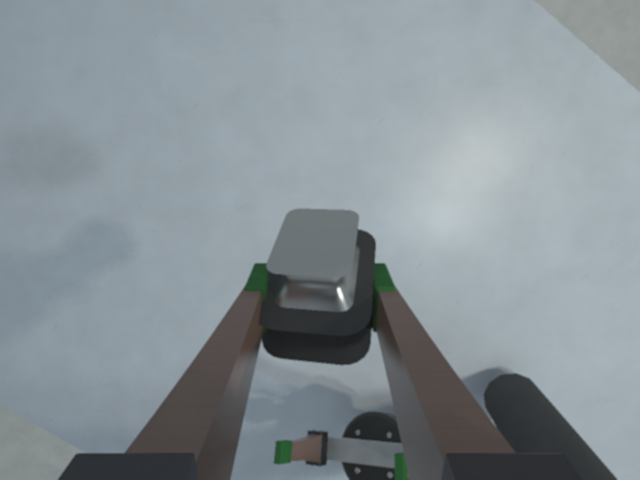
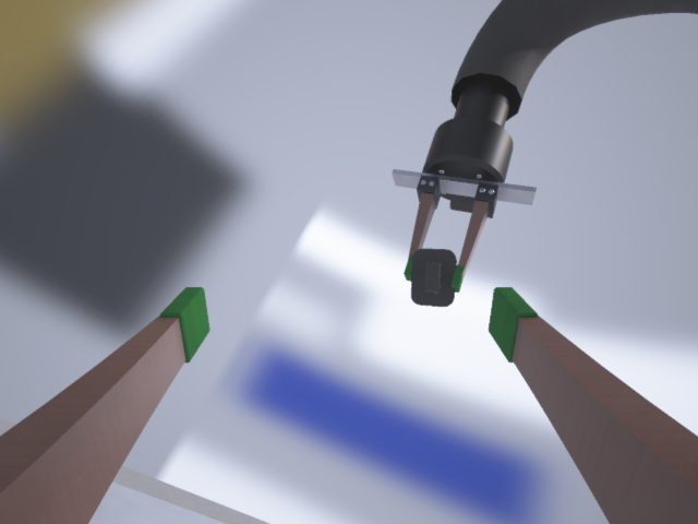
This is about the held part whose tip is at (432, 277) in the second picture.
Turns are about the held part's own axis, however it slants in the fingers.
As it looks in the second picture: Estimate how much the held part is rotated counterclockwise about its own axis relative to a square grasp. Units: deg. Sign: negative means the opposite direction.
9

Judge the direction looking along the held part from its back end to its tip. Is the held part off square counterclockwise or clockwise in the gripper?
Clockwise
